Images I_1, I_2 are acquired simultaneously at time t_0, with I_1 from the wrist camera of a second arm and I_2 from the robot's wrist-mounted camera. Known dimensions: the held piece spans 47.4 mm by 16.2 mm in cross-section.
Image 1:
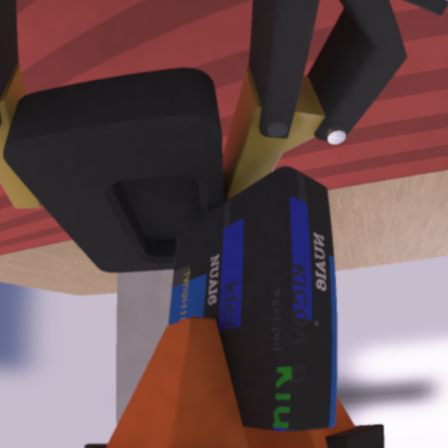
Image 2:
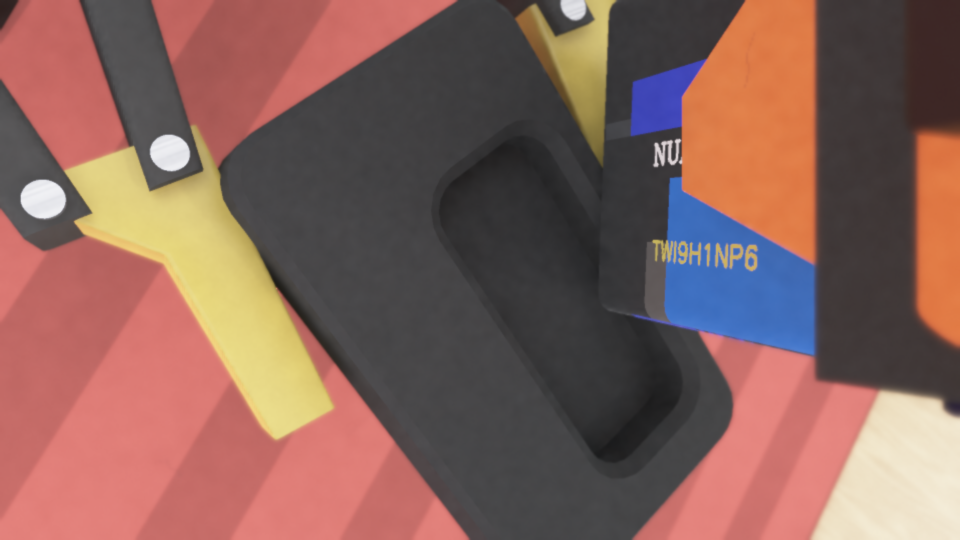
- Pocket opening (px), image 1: (166, 229)
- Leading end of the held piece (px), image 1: (244, 213)
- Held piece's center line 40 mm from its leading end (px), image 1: (238, 367)
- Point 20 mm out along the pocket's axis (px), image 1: (168, 294)
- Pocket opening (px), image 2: (578, 304)
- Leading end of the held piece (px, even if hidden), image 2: (647, 158)
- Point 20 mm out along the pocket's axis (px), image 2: (667, 311)
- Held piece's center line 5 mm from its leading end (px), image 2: (665, 156)
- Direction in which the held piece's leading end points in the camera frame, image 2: [-0.35, -0.07, 0.93]
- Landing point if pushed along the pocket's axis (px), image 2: (636, 161)
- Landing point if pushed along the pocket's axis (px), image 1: (242, 204)
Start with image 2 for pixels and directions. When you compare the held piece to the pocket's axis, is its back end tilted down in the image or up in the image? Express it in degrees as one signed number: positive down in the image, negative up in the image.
+3.3
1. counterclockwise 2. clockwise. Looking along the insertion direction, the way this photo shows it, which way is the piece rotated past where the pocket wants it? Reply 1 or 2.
2
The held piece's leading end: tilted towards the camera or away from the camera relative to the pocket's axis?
Away
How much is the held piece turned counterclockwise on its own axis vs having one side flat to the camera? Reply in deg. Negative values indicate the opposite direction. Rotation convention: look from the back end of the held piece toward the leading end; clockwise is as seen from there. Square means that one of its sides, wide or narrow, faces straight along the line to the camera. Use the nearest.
-9.5
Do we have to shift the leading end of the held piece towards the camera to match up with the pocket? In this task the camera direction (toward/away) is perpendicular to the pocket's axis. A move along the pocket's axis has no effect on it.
Yes
